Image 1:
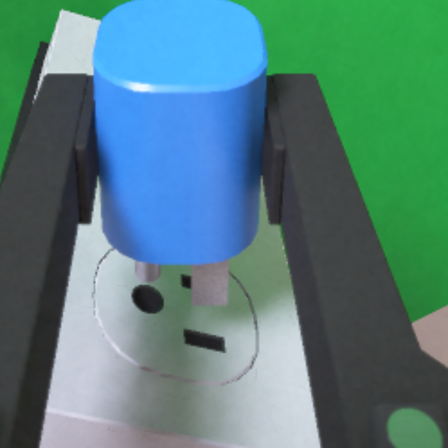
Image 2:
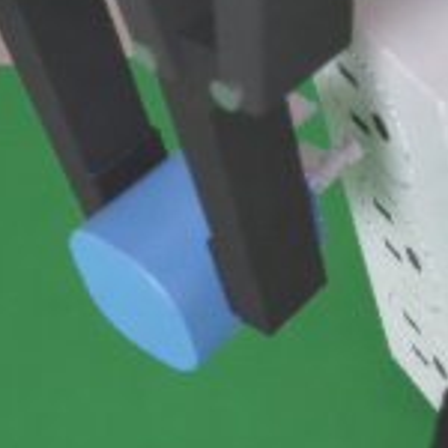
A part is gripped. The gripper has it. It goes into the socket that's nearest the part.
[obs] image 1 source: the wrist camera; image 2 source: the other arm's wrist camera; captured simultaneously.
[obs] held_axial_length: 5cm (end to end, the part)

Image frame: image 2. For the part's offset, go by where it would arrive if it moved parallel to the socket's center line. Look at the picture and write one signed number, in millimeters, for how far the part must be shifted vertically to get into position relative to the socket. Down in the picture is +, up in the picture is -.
-0.7 mm
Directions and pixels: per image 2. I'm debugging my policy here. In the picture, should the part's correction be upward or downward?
Upward
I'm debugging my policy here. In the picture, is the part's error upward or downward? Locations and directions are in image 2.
Downward
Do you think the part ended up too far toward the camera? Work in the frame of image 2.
Yes
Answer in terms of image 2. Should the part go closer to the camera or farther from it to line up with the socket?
Farther
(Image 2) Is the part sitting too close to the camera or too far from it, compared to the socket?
Too close
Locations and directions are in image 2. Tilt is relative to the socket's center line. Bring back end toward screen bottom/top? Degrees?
Toward screen top, 12°
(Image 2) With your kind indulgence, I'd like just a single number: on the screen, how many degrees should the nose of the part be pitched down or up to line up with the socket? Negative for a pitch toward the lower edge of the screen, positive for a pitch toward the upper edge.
-12°
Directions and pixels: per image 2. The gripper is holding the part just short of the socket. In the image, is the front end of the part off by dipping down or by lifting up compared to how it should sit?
up
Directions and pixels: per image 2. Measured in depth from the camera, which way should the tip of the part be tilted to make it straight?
Toward the camera
